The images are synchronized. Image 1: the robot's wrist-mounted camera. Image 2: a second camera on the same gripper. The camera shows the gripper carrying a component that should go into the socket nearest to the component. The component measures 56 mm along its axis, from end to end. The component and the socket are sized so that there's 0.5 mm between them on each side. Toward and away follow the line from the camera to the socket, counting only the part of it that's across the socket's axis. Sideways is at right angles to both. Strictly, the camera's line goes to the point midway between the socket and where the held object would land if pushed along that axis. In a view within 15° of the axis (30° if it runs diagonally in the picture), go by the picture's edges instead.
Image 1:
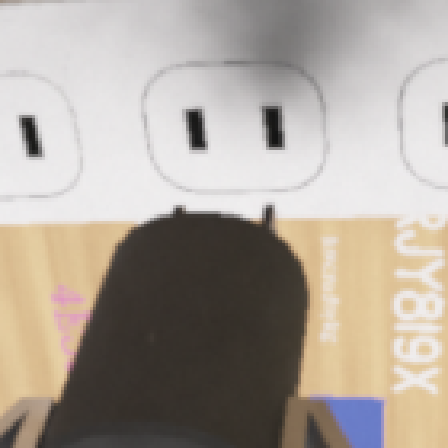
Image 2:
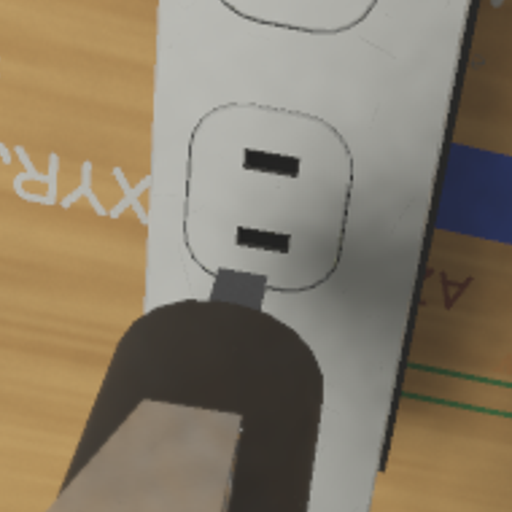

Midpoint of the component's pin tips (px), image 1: [227, 221]
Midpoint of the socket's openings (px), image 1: [234, 129]
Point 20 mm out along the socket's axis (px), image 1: [212, 193]
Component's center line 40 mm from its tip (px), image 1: [178, 413]
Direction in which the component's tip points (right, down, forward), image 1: [-0.02, -0.61, 0.80]
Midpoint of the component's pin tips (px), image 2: [238, 316]
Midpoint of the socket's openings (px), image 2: [267, 202]
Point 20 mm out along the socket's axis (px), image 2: [249, 267]
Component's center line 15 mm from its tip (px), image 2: [221, 381]
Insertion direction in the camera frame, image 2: [-0.02, -0.59, 0.81]
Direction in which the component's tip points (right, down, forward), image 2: [-0.02, -0.61, 0.80]
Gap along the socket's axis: 27 mm
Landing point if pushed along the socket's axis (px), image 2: [263, 222]
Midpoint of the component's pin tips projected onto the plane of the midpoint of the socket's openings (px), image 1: [255, 129]
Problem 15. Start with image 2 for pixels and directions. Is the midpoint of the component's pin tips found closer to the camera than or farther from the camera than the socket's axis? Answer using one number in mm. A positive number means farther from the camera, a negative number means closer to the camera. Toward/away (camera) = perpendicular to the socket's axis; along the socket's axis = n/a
3
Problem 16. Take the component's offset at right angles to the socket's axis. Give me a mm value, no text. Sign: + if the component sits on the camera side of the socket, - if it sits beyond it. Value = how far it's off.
-3
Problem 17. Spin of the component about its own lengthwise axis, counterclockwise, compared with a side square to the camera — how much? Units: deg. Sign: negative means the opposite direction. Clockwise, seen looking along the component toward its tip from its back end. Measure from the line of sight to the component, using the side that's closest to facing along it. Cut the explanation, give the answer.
6
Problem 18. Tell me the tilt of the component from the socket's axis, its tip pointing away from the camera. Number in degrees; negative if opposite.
-1
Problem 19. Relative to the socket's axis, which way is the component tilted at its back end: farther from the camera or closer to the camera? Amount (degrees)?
Farther, 1 degree
